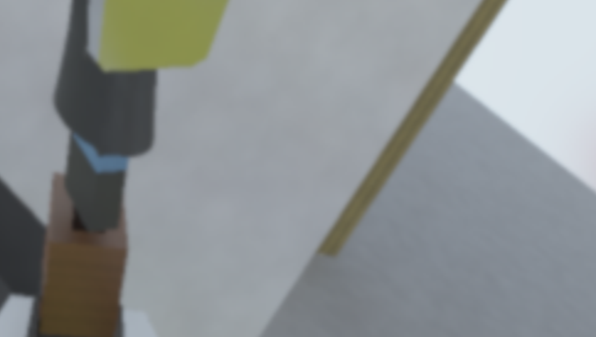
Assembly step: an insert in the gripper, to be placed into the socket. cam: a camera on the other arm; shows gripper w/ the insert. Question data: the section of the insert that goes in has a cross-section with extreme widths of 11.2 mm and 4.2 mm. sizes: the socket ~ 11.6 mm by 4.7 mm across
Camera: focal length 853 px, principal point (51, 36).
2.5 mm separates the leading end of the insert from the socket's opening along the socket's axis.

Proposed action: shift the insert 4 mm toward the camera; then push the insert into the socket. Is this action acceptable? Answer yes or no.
No. That move goes the wrong way. Turn the insert 18.3 deg clockwise, as seen from its rear end. Shift the insert 4 mm away from the camera. Then guide it straight in.
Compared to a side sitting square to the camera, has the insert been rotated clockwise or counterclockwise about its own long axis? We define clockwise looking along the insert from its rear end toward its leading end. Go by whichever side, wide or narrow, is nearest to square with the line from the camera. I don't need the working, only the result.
counterclockwise
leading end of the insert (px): (89, 208)
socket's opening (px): (88, 208)
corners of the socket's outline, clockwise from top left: (72, 184), (103, 187), (106, 233), (71, 230)
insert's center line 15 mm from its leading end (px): (102, 111)
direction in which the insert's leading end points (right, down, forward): [-0.09, 0.92, 0.38]
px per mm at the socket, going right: 7.0
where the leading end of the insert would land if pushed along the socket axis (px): (87, 223)
